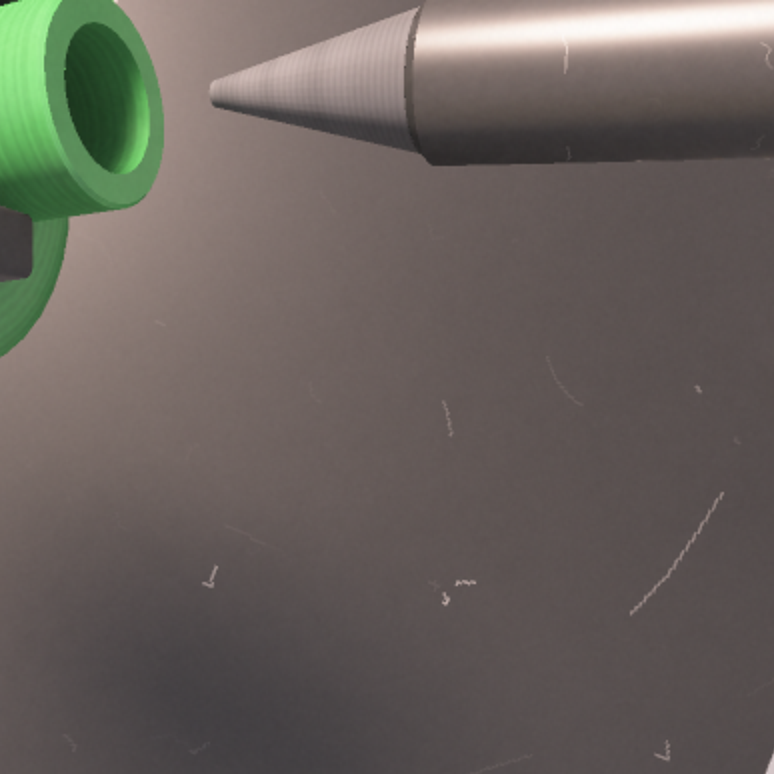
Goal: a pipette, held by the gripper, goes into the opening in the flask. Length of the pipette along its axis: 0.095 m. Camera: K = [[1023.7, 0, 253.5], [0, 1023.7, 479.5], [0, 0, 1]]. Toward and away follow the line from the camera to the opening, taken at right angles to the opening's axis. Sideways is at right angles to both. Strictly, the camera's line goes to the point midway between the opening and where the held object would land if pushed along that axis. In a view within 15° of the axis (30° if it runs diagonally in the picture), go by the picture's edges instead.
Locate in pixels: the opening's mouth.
(109, 99)
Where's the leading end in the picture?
(215, 94)
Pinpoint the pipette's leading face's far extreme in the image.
(221, 92)
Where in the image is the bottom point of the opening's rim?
(126, 173)
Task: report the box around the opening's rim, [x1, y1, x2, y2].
[64, 22, 149, 173]
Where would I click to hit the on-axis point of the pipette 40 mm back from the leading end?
(697, 65)
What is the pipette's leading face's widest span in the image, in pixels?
27 px
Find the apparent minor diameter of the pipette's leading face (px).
12 px
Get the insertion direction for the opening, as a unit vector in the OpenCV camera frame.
[-0.89, 0.00, 0.46]
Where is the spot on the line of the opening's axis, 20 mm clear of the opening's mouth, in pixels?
(303, 59)
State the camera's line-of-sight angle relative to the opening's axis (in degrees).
57°
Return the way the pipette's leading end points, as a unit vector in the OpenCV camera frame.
[-0.90, -0.11, 0.42]
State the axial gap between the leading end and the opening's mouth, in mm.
11 mm
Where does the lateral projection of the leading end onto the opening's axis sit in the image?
(208, 79)
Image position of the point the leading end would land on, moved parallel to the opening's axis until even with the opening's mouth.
(117, 113)
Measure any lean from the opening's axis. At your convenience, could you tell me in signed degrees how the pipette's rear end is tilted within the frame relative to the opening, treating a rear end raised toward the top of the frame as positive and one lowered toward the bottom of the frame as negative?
-7°
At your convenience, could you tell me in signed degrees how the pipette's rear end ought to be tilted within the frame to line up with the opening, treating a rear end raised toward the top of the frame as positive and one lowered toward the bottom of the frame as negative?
+7°
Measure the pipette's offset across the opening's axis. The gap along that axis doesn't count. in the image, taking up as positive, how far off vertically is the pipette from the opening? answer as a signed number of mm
-1 mm
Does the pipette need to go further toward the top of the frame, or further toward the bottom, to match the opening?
Further toward the top
